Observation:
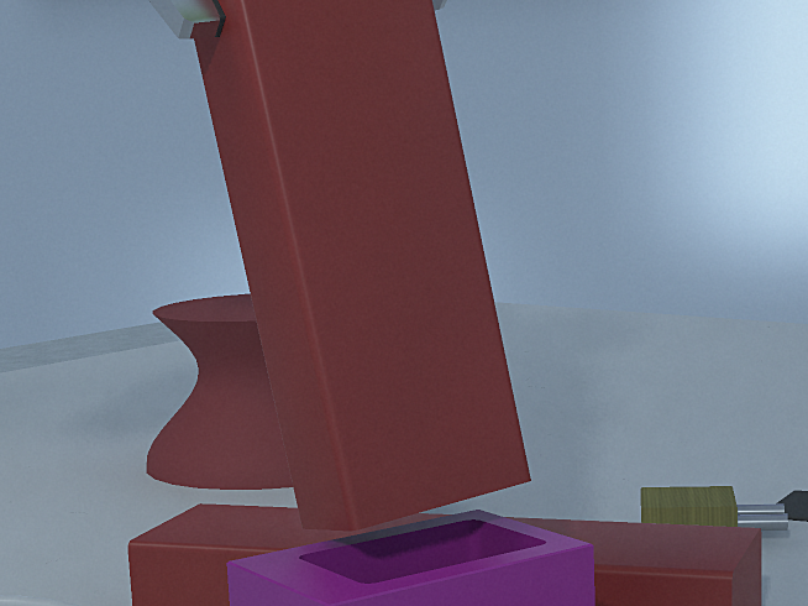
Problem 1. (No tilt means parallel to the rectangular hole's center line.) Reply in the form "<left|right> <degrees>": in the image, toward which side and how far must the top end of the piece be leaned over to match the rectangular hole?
right 9

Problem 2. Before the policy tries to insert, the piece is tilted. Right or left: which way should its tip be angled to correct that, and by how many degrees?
Left, 9 degrees

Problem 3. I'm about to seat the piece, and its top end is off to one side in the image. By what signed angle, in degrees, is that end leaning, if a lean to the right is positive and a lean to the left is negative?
-9°

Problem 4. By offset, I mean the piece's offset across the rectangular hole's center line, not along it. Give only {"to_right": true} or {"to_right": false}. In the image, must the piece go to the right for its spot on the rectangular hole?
{"to_right": true}

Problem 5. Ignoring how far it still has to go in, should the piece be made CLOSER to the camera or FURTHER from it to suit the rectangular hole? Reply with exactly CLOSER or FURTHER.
CLOSER

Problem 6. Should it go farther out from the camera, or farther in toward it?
Farther in toward the camera, 12.8 mm.

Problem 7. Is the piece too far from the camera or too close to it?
Too far from the camera, by 12.8 mm.

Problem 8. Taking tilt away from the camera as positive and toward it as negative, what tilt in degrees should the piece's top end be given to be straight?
-7°

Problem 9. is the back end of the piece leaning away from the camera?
yes

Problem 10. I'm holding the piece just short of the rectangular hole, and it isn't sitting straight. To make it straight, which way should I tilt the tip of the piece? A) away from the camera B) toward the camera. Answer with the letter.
A
